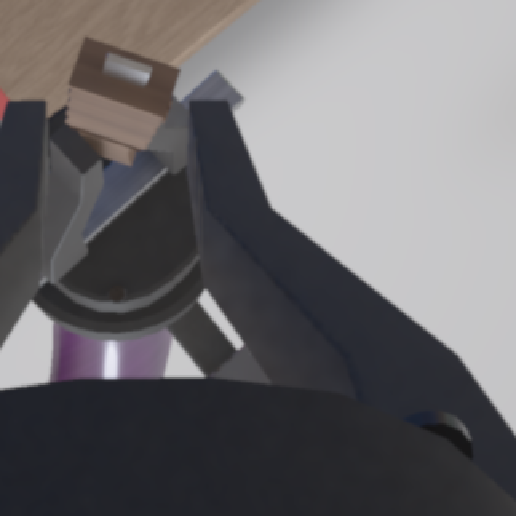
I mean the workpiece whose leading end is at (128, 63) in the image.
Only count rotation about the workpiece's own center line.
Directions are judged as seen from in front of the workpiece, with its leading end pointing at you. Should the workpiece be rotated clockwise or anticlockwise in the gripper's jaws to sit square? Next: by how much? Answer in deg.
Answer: 29 degrees clockwise
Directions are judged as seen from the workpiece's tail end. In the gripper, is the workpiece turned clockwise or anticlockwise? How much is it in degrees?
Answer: 29 degrees clockwise
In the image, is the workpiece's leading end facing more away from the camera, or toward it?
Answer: Toward
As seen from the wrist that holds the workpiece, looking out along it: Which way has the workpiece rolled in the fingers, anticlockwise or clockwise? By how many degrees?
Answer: 29 degrees clockwise
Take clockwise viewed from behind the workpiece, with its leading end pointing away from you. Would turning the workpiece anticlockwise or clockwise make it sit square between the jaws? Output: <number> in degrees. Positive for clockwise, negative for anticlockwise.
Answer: -29
